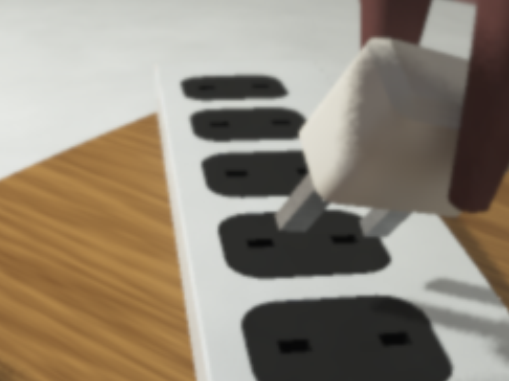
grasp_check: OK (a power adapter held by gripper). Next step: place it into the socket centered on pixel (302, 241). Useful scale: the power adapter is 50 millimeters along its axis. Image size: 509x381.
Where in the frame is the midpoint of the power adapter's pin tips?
[331, 227]
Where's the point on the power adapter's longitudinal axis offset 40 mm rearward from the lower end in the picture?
[437, 116]
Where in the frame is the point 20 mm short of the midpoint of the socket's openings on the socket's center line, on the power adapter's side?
[307, 169]
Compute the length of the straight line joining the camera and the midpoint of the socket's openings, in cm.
19.1 cm
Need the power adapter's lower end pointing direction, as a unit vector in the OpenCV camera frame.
[-0.37, 0.40, 0.84]
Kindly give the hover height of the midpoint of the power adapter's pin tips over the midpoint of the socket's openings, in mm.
15.6 mm
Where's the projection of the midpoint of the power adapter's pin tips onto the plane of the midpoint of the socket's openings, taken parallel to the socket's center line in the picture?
[326, 286]
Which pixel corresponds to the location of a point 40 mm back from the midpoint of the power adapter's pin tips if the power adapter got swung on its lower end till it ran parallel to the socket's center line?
[346, 51]
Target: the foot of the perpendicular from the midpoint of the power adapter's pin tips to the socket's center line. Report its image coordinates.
[306, 186]
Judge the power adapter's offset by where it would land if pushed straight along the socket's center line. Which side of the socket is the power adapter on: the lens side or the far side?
the lens side
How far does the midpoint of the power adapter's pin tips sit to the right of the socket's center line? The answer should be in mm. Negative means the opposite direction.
6.6
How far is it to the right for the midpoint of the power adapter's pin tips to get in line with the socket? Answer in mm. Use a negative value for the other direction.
-6.6
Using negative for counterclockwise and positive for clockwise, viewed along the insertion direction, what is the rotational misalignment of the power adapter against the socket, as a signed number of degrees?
-10°
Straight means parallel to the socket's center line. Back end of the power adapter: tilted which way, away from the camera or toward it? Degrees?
Toward the camera, 23°
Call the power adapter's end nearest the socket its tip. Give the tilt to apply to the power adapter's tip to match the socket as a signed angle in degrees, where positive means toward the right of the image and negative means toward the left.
+26°
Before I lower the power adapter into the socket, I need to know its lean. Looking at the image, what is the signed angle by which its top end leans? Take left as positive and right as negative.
-26°
